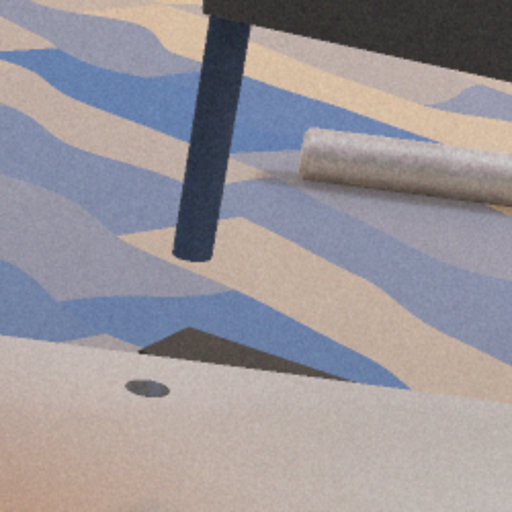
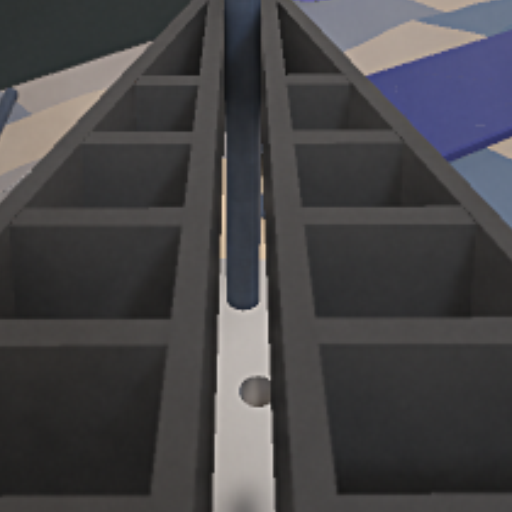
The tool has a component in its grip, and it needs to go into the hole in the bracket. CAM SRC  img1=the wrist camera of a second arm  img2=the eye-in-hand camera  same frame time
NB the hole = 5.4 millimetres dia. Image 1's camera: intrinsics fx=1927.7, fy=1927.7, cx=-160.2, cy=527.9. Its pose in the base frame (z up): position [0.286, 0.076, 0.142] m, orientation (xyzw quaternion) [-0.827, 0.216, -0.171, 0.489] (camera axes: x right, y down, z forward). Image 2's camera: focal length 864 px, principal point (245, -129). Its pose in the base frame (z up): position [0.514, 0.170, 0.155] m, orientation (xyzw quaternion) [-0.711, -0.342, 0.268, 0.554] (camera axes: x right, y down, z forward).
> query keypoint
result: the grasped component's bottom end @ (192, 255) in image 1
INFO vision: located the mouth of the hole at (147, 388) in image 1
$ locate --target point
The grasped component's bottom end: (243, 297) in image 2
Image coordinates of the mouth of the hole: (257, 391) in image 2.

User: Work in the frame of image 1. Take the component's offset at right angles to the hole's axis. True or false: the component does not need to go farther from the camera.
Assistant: False
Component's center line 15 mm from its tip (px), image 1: (212, 127)
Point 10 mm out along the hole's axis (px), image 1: (159, 310)
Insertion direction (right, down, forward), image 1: [-0.07, 0.88, 0.46]
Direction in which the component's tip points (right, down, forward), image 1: [-0.07, 0.88, 0.46]
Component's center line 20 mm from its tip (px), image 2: (242, 167)
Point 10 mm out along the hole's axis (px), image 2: (258, 332)
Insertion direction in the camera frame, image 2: [0.00, 0.97, 0.24]
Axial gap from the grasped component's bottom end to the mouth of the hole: 17.9 mm
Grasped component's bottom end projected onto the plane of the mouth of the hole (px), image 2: (243, 405)
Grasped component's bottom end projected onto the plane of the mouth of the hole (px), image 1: (168, 397)
